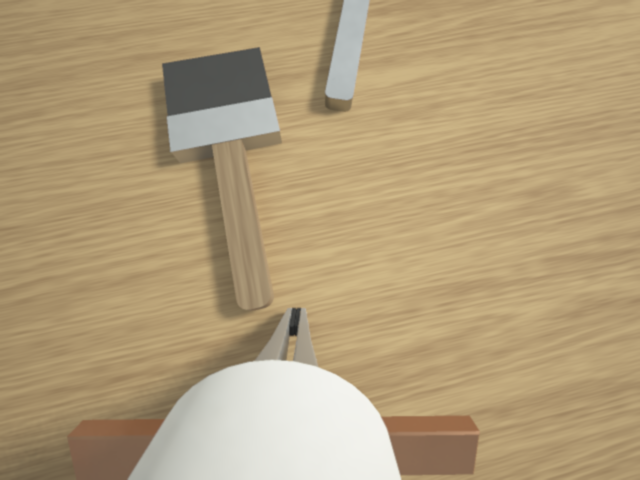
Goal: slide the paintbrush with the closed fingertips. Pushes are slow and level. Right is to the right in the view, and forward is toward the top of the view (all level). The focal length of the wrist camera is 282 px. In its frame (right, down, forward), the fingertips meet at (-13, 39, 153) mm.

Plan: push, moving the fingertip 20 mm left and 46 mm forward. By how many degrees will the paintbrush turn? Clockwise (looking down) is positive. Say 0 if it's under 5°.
0

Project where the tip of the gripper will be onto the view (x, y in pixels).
(264, 230)

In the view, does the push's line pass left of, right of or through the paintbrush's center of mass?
Through it

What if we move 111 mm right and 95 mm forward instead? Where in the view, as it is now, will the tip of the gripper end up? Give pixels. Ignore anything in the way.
(473, 159)

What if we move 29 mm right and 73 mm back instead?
(354, 472)

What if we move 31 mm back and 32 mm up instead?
(289, 387)

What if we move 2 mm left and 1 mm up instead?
(293, 312)

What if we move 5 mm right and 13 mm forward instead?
(307, 288)

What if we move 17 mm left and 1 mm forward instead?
(265, 311)
